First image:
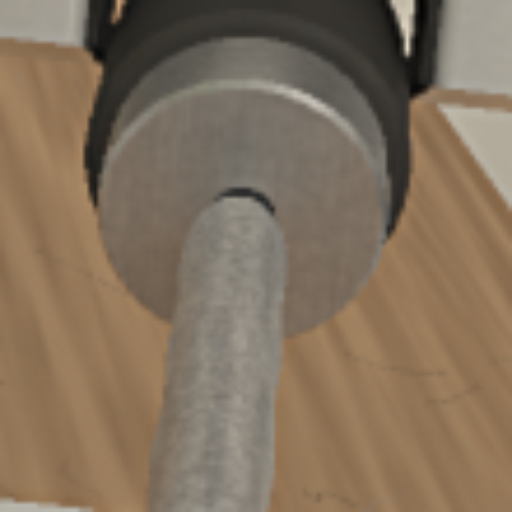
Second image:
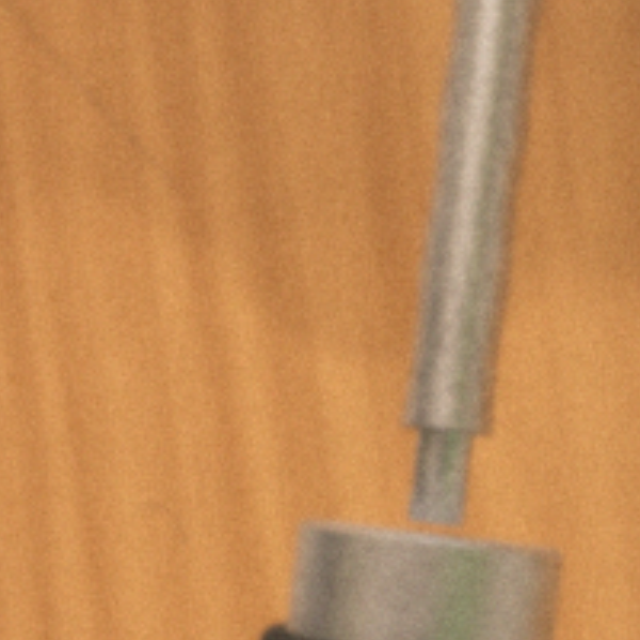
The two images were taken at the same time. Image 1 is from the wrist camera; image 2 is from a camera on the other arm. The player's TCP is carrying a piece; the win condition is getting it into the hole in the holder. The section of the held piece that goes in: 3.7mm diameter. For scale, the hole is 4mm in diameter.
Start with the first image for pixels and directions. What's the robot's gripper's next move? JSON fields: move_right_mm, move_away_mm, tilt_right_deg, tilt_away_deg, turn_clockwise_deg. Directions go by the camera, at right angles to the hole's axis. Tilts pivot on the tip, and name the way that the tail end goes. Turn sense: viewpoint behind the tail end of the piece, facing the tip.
{"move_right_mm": 0.1, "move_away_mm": 0.0, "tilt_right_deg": 0, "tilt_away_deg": 0, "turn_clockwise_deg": 0}
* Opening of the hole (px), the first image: [241, 218]
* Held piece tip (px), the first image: [238, 223]
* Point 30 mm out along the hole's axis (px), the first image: [211, 500]
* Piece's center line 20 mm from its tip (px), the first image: [219, 398]
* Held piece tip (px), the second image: [435, 523]
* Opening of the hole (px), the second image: [431, 534]
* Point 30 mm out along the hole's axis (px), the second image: [487, 70]
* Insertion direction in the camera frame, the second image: [-0.12, 0.99, -0.02]
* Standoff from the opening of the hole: 0.7 mm
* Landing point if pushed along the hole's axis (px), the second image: [433, 534]
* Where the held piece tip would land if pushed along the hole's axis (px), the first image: [239, 218]
